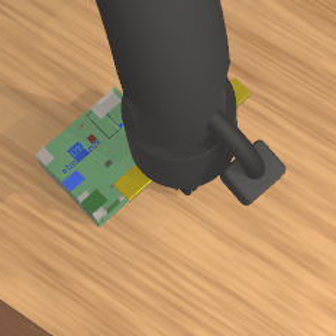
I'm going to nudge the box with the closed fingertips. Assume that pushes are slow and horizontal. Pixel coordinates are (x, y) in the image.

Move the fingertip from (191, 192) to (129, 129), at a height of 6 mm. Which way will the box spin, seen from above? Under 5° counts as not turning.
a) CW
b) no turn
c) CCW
c
